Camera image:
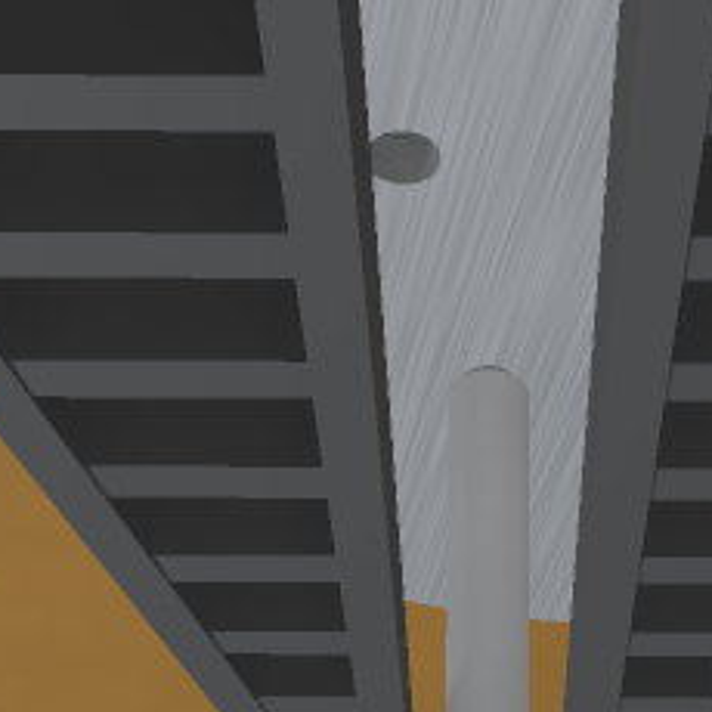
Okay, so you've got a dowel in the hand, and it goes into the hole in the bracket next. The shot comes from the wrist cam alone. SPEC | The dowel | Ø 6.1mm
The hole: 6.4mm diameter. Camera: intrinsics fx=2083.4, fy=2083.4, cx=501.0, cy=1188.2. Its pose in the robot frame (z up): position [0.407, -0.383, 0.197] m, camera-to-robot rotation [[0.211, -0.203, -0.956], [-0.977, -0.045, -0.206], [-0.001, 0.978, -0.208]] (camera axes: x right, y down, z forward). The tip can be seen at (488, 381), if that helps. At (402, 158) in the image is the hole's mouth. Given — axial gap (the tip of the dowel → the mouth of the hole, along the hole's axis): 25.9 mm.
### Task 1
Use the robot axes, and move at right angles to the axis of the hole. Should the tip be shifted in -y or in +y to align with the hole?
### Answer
+y
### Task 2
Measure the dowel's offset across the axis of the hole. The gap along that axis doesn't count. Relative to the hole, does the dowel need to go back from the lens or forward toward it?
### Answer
Back from the lens, 8.4 mm.
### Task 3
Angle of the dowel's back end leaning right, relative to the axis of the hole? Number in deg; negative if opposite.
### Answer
0.0
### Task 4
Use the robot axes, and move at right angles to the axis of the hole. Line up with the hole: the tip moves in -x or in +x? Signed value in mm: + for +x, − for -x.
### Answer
-9.5
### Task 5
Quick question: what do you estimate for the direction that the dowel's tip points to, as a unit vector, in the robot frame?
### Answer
[0.00, 0.00, -1.00]
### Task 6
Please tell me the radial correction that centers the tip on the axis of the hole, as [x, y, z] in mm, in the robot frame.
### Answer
[-9.5, 5.3, 0.0]
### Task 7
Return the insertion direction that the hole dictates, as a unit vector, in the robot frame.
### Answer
[0.00, 0.00, -1.00]
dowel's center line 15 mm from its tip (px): (488, 561)
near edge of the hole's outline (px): (402, 131)
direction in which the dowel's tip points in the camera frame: [0.00, -0.98, 0.21]
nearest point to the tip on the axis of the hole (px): (399, 441)
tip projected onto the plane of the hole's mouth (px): (489, 86)
